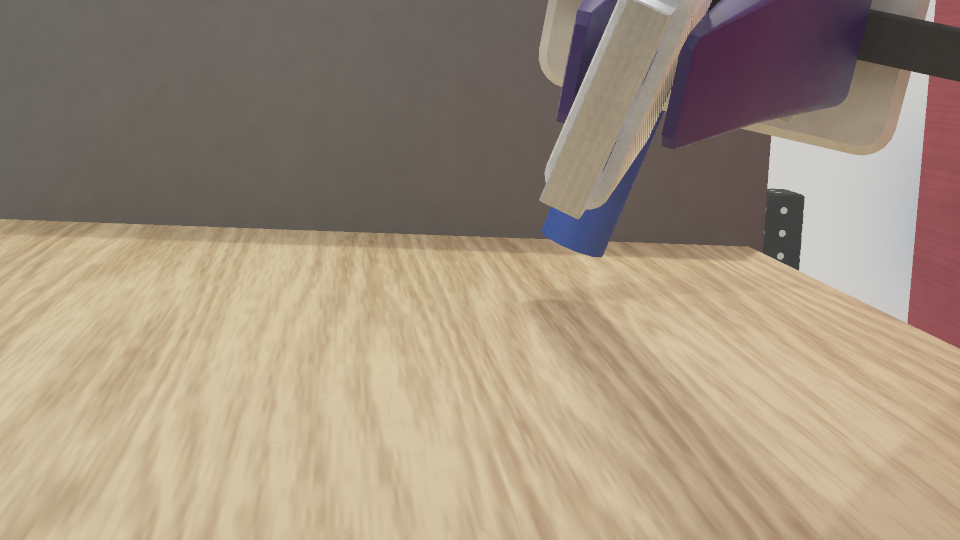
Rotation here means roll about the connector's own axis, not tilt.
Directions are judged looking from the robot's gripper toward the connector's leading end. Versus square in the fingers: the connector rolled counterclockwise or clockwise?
counterclockwise
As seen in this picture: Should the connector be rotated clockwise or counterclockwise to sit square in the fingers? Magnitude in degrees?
13 degrees counterclockwise
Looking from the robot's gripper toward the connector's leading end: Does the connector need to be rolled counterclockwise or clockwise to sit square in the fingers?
clockwise
